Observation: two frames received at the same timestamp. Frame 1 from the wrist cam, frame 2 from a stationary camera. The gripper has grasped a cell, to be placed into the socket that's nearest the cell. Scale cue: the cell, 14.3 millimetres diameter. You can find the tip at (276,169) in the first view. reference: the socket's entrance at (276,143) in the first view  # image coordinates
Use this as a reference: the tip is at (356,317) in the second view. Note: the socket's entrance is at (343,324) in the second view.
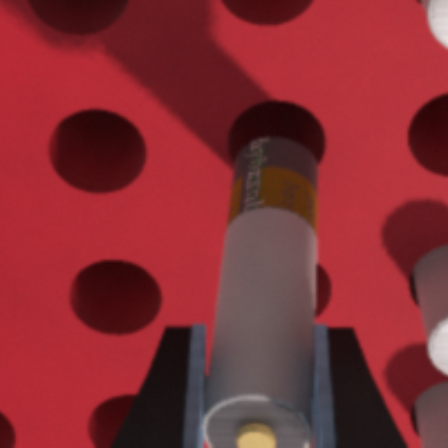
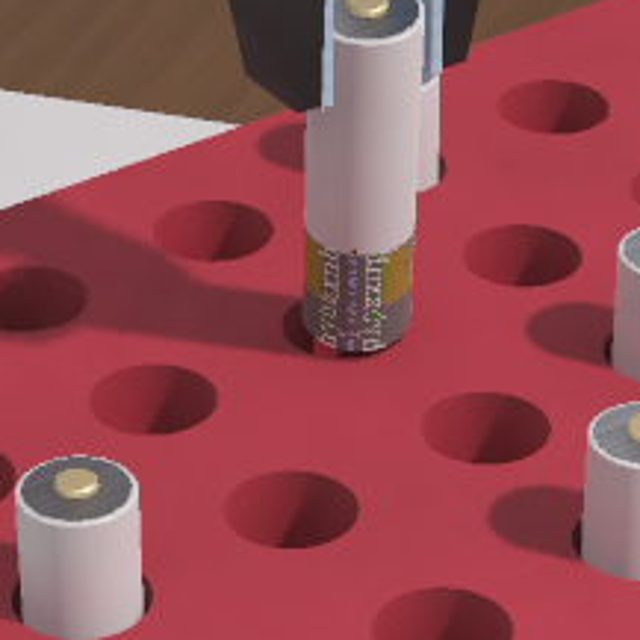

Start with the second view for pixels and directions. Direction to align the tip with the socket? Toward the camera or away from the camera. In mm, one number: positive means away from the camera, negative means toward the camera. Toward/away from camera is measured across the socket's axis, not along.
2.7
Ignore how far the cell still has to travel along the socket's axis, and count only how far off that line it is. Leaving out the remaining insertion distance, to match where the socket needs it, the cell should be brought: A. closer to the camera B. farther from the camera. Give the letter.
B
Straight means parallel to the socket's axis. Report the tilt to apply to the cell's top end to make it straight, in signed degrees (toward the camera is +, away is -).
-9°
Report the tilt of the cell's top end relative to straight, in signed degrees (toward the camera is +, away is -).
+9°
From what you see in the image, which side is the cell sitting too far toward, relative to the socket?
The right
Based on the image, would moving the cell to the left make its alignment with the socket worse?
No
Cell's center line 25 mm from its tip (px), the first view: (267,284)
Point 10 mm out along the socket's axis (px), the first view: (277,177)
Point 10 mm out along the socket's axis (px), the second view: (343,260)
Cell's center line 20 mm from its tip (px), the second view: (360,199)
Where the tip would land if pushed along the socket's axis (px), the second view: (356,336)
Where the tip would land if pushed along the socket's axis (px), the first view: (275,159)
